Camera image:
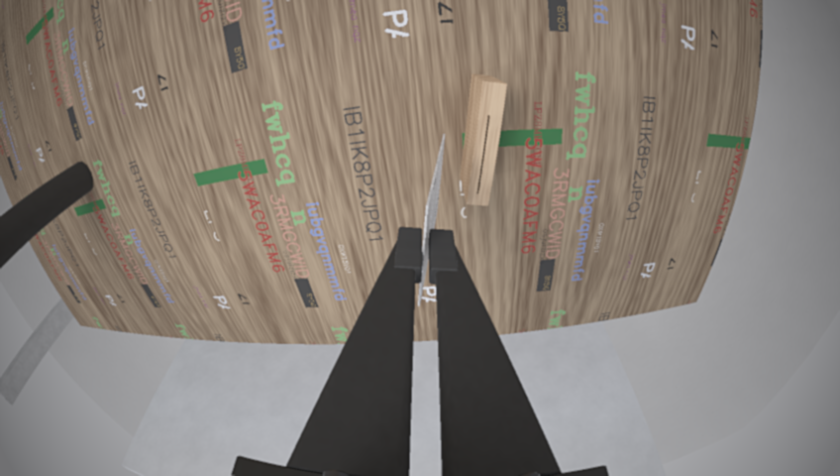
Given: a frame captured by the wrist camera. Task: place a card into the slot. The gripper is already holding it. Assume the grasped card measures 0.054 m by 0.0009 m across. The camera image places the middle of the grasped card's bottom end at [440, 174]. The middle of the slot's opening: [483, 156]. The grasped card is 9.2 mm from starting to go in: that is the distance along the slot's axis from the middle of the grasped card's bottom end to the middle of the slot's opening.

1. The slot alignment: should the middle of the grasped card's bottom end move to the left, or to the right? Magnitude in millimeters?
29.7 mm right
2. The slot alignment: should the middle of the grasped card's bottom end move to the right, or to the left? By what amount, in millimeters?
29.7 mm right
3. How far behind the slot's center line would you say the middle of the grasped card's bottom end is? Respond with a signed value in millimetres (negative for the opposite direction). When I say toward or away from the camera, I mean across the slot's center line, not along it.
0.8
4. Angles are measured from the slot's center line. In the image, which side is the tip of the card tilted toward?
Right
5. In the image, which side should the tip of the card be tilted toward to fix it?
Left
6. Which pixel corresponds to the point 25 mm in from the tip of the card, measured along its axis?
[436, 193]
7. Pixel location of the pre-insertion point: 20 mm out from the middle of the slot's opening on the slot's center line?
[488, 167]
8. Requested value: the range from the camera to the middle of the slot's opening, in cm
22.4 cm
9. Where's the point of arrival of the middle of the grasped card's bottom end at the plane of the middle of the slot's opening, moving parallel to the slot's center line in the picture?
[439, 169]
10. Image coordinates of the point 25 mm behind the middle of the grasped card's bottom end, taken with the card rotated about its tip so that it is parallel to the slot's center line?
[442, 191]
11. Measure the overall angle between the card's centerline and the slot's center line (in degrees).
8
